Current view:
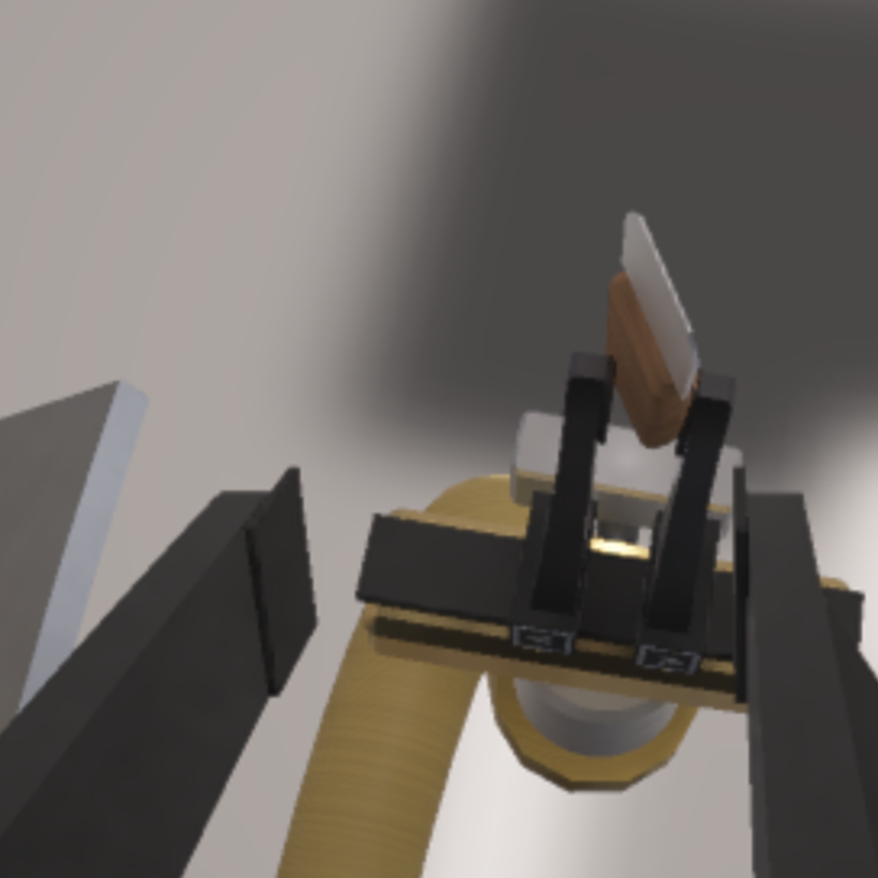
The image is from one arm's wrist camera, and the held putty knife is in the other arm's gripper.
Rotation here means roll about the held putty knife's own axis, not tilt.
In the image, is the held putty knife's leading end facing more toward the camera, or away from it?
toward
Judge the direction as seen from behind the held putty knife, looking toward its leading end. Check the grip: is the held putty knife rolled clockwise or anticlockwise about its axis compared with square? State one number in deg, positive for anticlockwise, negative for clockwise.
-31.9
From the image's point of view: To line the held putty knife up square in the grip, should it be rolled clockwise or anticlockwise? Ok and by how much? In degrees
clockwise, 31.9°
